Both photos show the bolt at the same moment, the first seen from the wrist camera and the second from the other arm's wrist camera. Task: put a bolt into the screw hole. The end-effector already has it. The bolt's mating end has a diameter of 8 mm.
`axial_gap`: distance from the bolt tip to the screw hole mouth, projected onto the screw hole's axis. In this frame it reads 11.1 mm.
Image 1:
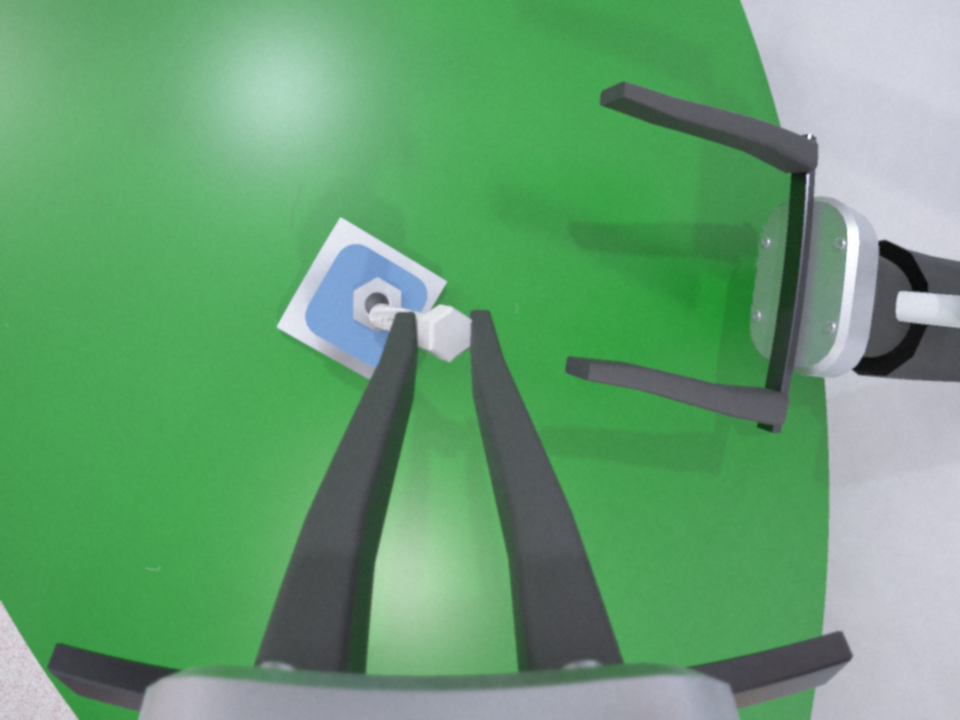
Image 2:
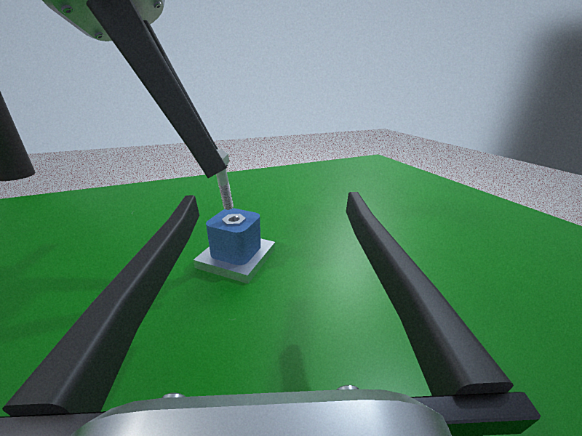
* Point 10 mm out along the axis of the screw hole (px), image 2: (232, 207)

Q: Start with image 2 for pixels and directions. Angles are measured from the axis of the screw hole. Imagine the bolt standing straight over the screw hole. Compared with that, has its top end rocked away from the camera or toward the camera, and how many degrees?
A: Toward the camera, 17 degrees.
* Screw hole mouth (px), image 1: (377, 304)
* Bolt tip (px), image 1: (380, 315)
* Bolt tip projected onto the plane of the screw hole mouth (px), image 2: (229, 218)
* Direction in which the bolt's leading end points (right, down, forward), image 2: [-0.01, 0.70, 0.71]

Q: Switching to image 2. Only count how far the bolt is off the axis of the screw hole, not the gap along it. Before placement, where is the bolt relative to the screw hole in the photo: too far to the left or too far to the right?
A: It's too far to the left.
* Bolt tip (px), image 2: (228, 206)
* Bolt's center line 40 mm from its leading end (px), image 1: (435, 330)
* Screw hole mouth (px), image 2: (233, 218)

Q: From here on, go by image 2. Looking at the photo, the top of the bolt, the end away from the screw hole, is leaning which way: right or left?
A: left

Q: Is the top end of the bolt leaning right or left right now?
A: Left
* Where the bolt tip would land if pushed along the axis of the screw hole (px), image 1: (377, 314)
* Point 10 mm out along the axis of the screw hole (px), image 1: (379, 305)
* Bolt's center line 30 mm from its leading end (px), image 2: (222, 176)
